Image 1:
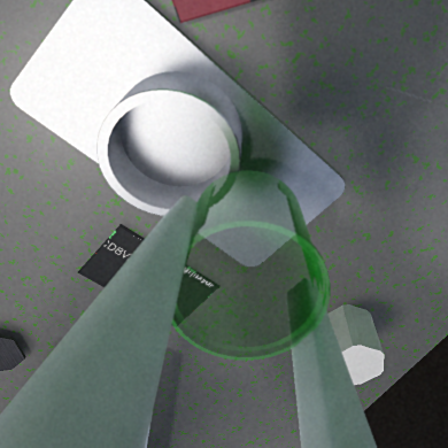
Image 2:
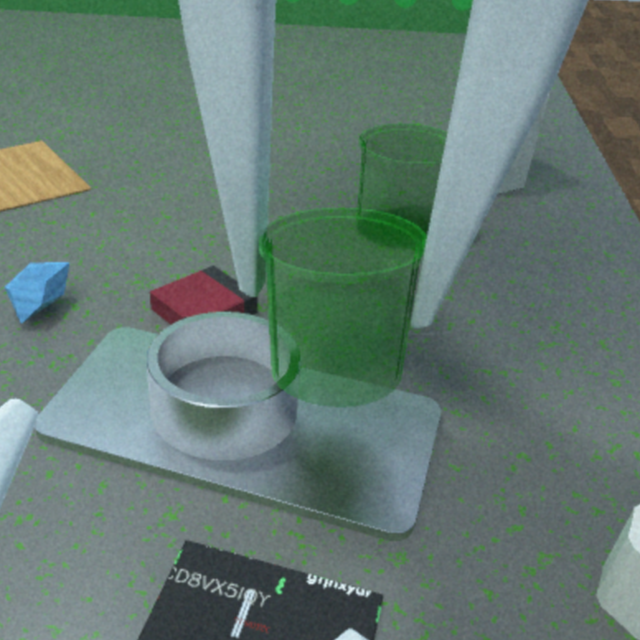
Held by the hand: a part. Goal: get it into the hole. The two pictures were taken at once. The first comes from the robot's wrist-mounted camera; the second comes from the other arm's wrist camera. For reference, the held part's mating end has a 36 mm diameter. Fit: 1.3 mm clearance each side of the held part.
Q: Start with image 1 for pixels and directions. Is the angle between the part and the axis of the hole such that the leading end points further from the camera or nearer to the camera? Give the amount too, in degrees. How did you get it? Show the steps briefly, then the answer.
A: Leading end at [248, 220]
30 mm back along its center line: [247, 274]
If it were straight, that would be at [247, 283]
The difference has a component of 9.2 px nearer to the camera
At about 2.89 px/mm, that's 9.2 / 2.89 = 3.2 mm
Its tail end leans asin(3.2 / 30) = 6° that way, so its leading end points further from the camera
=> further, 6°
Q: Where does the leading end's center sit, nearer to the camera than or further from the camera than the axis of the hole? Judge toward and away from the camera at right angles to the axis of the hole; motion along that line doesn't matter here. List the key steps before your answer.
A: Image 1: leading end at [248, 220], hole at [169, 158]
Image 2: leading end at [336, 368], hole at [223, 355]
Let g be the gap along the axis, d the offset away from image 1's camera, and s the offset to the right in image 1
s ≈ 28.5 mm
In image 1 it looks 10.2 mm out along the axis: 0.47 g + 0.86 d - 0.19 s = 10.2
In image 2 it looks -3.9 mm out along the axis: 0.79 g - 0.6 d + 0.11 s = -3.9
Solving: g = 3.5 mm, d = 16.3 mm
=> further
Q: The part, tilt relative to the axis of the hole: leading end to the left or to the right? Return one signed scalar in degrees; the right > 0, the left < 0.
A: +1
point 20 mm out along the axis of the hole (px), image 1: [156, 190]
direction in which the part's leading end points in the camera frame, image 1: [-0.05, -0.34, 0.94]
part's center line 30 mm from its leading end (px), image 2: [341, 270]
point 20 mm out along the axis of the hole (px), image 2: [223, 297]
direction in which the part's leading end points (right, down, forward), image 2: [0.03, 0.83, 0.56]
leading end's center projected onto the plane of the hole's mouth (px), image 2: [334, 378]
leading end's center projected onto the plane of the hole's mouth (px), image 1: [248, 214]
